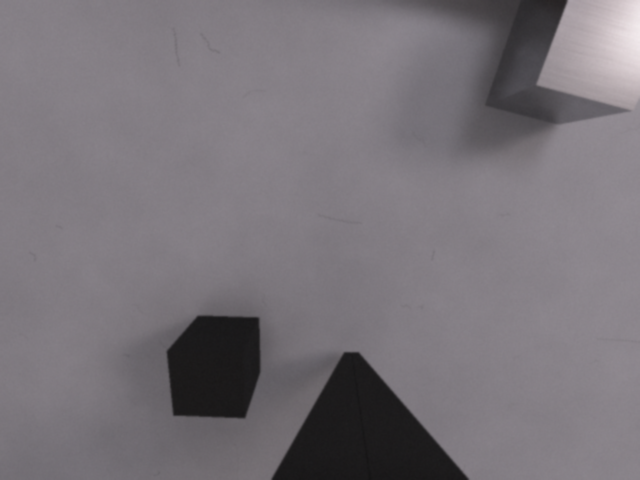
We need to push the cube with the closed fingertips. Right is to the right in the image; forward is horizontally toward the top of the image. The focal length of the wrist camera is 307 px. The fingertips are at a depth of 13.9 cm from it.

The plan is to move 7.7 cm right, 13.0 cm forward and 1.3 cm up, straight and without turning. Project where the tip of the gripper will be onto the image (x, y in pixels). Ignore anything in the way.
(611, 13)

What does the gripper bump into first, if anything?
The hammer

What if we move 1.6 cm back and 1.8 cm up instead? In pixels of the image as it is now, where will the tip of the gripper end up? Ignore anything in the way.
(353, 417)

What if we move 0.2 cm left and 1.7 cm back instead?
(345, 388)
